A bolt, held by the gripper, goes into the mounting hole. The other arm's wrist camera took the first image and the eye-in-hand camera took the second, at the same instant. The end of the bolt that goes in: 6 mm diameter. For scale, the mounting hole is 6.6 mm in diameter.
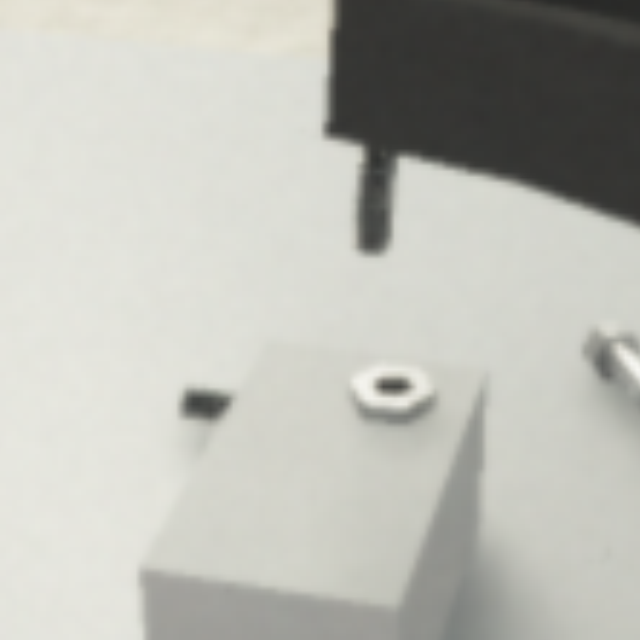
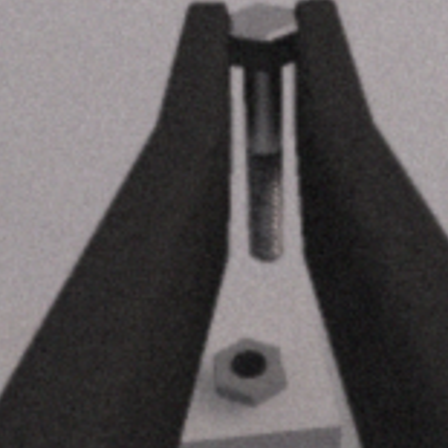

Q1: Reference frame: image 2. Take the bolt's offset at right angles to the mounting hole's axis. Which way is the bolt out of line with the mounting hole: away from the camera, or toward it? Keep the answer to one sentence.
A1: It is out of line away from the camera.

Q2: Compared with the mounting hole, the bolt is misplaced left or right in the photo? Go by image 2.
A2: Right

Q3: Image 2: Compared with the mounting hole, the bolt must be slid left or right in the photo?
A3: Left

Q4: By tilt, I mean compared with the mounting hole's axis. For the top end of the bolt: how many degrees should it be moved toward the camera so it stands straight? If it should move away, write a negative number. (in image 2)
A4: -3°

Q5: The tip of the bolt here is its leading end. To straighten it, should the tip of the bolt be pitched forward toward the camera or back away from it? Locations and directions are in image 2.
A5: The tip should be pitched forward toward the camera.

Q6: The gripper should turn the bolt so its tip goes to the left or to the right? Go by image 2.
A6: So the tip goes to the right.

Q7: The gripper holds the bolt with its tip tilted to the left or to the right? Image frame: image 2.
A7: The tip is tilted to the left.

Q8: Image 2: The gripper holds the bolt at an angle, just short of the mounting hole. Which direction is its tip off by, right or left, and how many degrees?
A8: Left, 2 degrees
